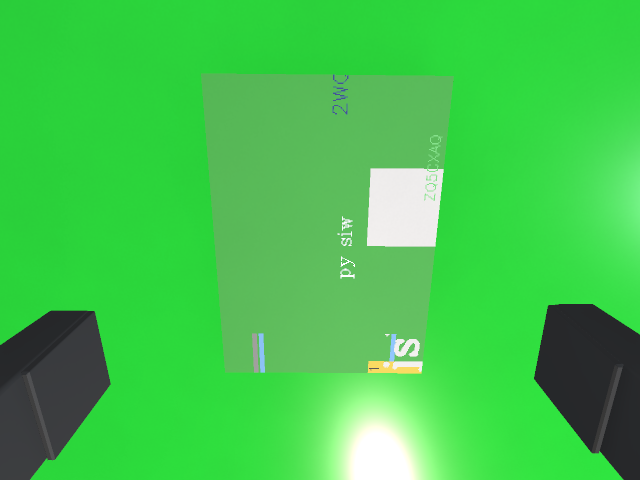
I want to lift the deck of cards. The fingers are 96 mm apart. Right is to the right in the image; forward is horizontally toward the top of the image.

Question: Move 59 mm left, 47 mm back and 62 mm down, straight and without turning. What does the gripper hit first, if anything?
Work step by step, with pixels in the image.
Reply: Path of the gripper's tip: (321, 345) to (173, 357)
Height above the table: 62 mm to 1 mm
After 69 mm, a finger hits the deck of cards at (338, 372).
Answer: The deck of cards
